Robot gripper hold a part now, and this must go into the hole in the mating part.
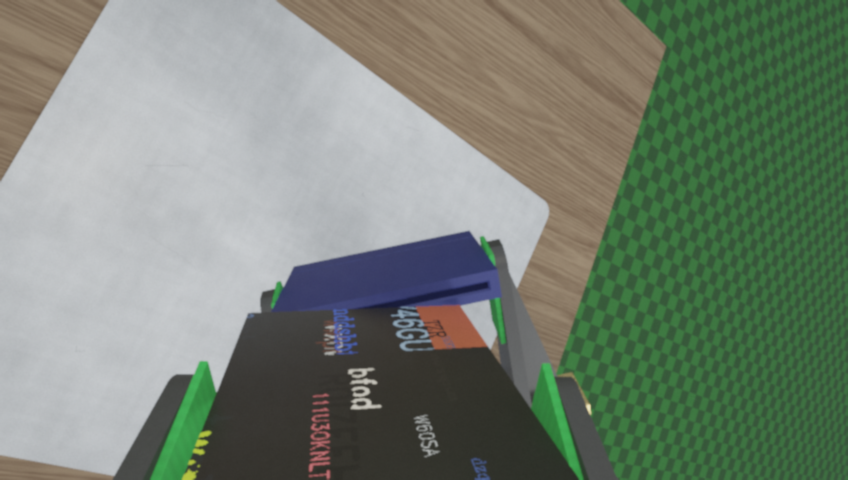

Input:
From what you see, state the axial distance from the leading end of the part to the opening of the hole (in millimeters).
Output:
3
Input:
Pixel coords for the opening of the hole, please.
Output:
[386, 306]
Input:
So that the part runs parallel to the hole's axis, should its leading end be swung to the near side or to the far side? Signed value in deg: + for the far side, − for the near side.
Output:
-1
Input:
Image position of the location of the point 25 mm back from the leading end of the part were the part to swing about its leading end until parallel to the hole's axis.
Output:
[353, 354]
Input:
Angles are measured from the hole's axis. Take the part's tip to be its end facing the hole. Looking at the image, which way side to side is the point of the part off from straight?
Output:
Left
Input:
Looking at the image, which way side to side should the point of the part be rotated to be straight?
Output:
Right
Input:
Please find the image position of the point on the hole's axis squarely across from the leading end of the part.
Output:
[387, 310]
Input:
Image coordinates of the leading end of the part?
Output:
[357, 310]
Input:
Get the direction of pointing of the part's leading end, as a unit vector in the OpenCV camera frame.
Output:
[-0.17, -0.23, 0.96]
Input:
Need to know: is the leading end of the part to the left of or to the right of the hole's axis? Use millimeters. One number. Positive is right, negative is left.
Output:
-8
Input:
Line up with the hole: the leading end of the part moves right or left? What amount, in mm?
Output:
8 mm right
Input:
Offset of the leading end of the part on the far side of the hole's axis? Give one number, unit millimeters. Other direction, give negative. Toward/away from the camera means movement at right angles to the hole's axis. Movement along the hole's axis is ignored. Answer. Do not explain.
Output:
0
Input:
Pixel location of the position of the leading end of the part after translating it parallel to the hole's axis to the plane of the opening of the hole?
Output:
[357, 306]
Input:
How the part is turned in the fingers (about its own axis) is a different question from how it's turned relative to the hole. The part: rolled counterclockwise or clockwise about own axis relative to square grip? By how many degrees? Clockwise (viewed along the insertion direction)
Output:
0°
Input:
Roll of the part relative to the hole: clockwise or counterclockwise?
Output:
Clockwise
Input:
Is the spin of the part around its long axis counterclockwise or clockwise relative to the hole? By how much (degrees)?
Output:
12° clockwise
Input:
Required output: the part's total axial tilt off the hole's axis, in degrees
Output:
5
